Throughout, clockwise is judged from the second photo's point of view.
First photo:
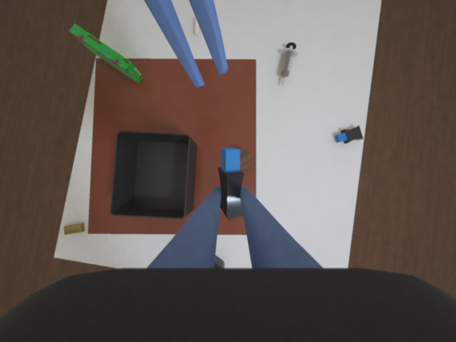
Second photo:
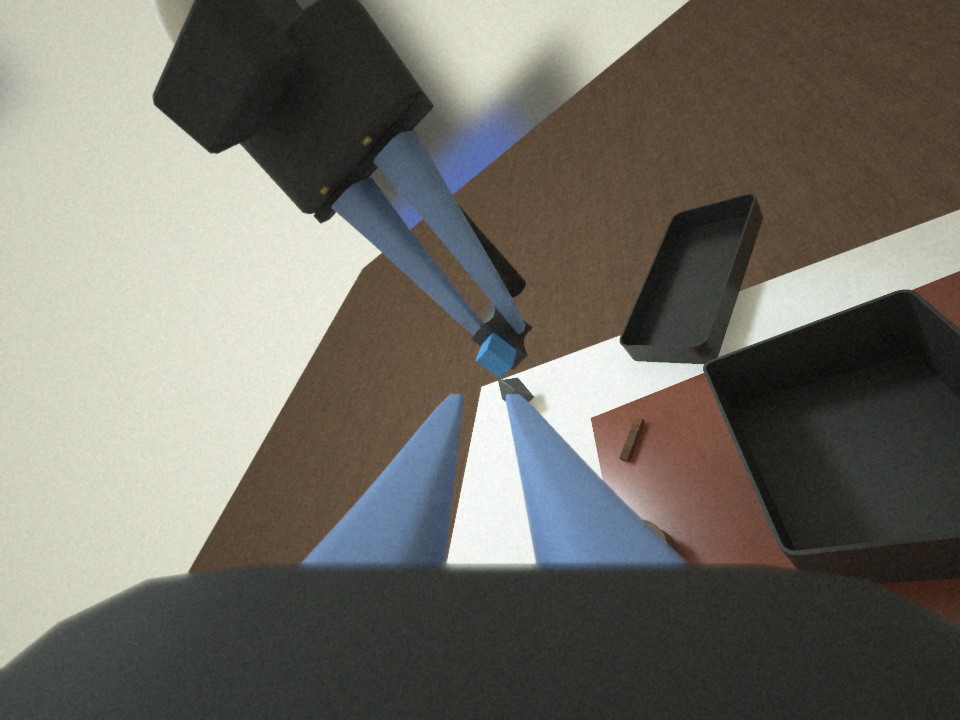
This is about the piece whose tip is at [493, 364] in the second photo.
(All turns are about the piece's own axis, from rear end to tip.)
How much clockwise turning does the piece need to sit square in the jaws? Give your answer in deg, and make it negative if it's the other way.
15
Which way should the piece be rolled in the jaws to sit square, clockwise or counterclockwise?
clockwise
